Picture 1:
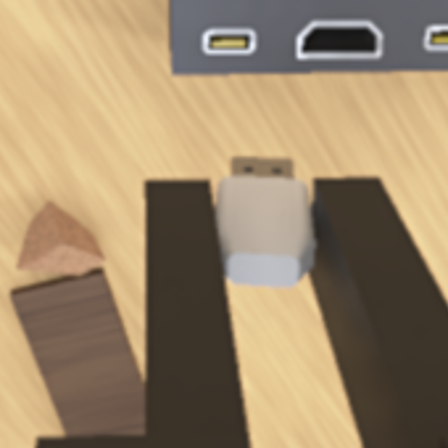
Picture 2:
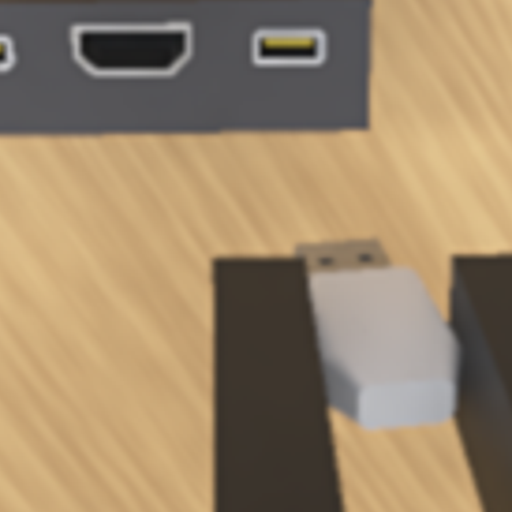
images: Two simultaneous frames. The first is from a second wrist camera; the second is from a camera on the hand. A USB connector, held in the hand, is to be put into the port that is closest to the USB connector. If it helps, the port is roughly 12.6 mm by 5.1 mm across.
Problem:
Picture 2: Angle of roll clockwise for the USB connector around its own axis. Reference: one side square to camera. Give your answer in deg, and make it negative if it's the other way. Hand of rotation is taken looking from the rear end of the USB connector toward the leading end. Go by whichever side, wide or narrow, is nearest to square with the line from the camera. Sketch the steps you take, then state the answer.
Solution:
Across its leading end, its midline runs from (293, 257) to (378, 251)
Square to the camera, that would run from (297, 272) to (375, 236)
So it's rolled about 23° clockwise
Answer: 23

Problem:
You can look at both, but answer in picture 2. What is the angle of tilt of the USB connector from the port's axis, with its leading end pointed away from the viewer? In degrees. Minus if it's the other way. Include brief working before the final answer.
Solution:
If it were straight, the USB connector would be seen about 29° from end-on
It's seen about 31° from end-on
Its rear end leans 31 - 29 = 2° away from the viewer, so its leading end points toward the viewer
Answer: -2

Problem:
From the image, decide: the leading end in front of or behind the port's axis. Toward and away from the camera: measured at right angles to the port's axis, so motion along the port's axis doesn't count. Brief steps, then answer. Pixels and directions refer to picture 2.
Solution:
Picture 2: leading end at (336, 254), port at (288, 47)
Picture 1: leading end at (261, 166), port at (229, 41)
Let g be the gap along the axis, d the offset away from picture 2's camera, and s the offset to the right in picture 2
s ≈ 1.0 mm
In picture 2 it looks 29.6 mm out along the axis: 0.32 g + 0.95 d - 0.01 s = 29.6
In picture 1 it looks 25.3 mm out along the axis: 0.34 g - 0.94 d - 0.08 s = 25.3
Solving: g = 83.3 mm, d = 3.1 mm
Answer: Behind

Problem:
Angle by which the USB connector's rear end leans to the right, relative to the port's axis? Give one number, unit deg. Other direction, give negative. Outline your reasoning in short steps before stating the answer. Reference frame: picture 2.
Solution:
Leading end at (336, 254)
30 mm back along its center line: (393, 376)
If it were straight, that would be at (361, 377)
The difference has a component of 31.5 px to the right
At about 8.64 px/mm, that's 31.5 / 8.64 = 3.6 mm
Its rear end leans asin(3.6 / 30) = 7° that way, so its leading end points to the left
Answer: 7
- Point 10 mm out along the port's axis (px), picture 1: (232, 53)
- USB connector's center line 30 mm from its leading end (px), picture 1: (262, 251)
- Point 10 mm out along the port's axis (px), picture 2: (291, 63)
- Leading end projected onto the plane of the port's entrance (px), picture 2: (296, 60)
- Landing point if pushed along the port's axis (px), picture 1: (224, 32)
